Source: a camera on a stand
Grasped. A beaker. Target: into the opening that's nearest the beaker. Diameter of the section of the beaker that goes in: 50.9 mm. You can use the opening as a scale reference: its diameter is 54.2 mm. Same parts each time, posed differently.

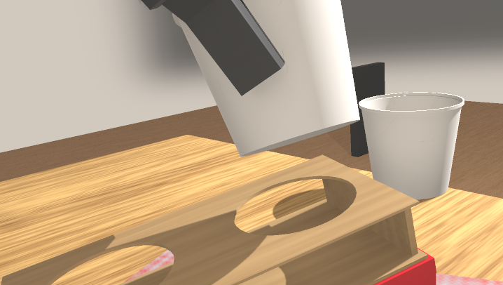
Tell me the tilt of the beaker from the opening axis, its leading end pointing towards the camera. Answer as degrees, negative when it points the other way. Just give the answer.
20
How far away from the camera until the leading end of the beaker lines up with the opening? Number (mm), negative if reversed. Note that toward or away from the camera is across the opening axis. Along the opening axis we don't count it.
1.6
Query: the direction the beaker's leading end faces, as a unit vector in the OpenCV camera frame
[0.29, 0.96, 0.01]

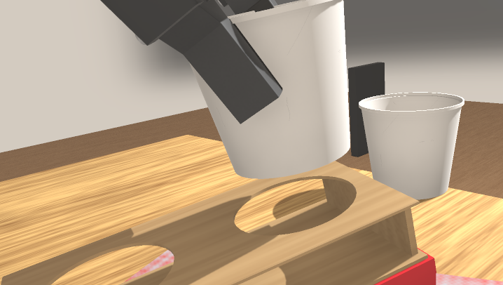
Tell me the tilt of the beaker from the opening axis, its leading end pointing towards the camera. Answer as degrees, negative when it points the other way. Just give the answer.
3
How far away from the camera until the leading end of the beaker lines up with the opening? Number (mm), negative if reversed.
-7.3
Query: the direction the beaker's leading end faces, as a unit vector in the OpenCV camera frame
[0.21, 0.93, 0.31]

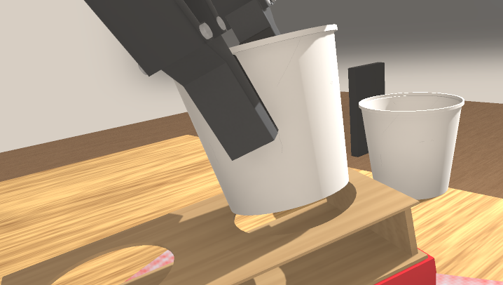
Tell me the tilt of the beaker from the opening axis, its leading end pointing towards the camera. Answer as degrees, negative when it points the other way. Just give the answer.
10
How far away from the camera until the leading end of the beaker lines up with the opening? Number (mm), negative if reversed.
3.2
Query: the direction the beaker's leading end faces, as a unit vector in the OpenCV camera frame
[0.25, 0.95, 0.19]

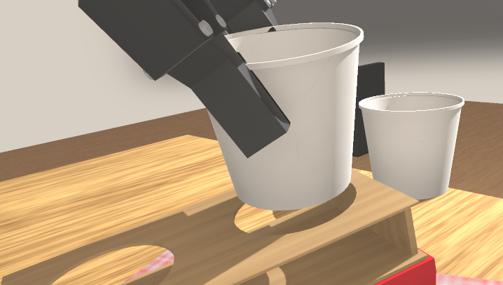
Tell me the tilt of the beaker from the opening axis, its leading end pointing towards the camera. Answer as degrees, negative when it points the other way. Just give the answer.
-4
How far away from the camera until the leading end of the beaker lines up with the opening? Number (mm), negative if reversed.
-7.7
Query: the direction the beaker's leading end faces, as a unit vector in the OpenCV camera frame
[0.12, 0.90, 0.42]

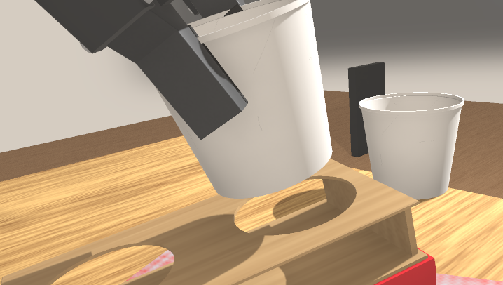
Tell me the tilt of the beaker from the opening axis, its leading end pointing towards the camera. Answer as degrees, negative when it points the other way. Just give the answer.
-2
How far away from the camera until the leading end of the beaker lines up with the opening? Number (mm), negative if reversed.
2.5
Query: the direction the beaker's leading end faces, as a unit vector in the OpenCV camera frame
[0.29, 0.88, 0.38]

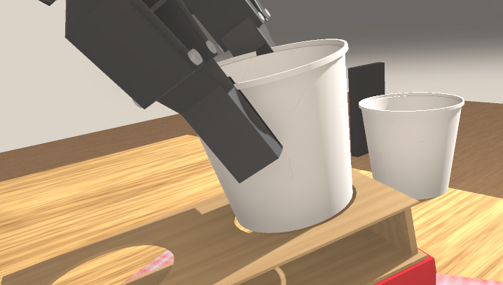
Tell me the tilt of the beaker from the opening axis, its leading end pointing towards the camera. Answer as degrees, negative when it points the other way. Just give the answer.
0
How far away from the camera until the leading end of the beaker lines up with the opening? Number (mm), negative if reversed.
0.0
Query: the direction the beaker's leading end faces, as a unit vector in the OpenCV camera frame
[0.22, 0.91, 0.35]
